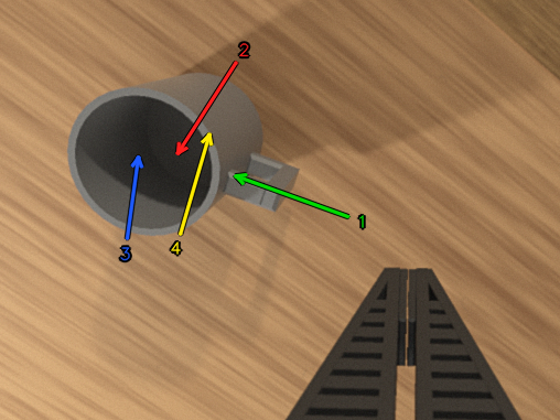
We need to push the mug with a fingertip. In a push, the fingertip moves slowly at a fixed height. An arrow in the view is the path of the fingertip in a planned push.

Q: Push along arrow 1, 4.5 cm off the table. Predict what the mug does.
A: It slides along with almost no turn.

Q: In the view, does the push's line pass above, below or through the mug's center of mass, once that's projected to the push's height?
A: Through it

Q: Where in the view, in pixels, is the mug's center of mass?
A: (192, 148)

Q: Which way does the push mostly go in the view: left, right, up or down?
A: left
